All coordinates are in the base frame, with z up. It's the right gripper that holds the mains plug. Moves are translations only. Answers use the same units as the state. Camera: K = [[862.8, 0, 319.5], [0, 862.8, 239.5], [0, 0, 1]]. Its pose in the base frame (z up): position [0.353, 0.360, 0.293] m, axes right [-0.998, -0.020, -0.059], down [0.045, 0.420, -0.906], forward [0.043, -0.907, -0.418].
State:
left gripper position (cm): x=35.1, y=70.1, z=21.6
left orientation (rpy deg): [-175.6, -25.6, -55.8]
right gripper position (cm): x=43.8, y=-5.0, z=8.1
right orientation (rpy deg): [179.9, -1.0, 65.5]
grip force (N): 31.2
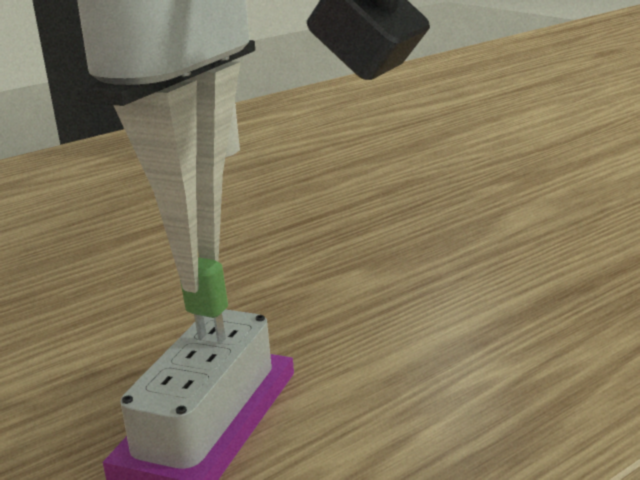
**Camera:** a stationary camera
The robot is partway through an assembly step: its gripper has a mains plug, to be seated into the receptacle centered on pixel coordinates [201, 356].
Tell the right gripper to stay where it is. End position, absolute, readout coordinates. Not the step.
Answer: x=43.8, y=-5.0, z=8.1
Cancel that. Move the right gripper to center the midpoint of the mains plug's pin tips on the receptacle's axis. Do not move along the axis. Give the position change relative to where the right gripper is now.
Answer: x=0.4, y=1.4, z=0.0
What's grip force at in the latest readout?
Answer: 31.2 N
